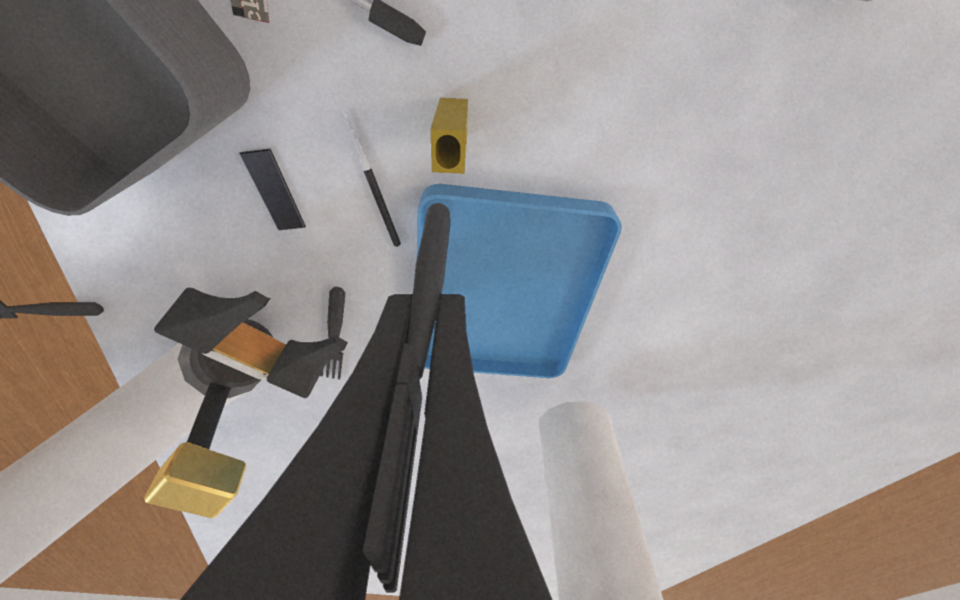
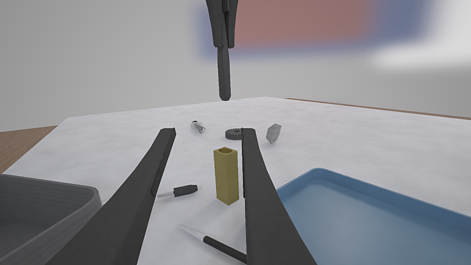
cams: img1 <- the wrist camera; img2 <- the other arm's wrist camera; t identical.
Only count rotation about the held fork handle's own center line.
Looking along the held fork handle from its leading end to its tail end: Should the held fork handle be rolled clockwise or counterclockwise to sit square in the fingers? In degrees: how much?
0 degrees
